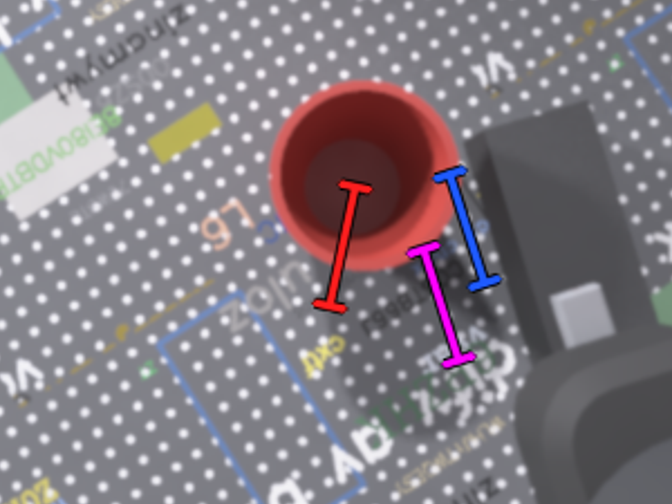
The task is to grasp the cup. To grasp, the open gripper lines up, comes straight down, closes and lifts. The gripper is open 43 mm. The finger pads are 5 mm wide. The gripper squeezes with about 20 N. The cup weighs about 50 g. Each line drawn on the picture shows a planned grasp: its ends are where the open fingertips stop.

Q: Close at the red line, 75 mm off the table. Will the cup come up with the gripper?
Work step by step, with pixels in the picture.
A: Open fingertips: (329, 306) and (355, 186)
Way in: clear.
The fingers overlap it by 9 mm from their tips.
Width at the pads: 3 mm
Once gripped, the pads press on it head-on.
Weight: about 50 g
Center of mass: (357, 181), 31 mm horizontally from the middle of where it's gripped
The pads can hold that.
Answer: Yes
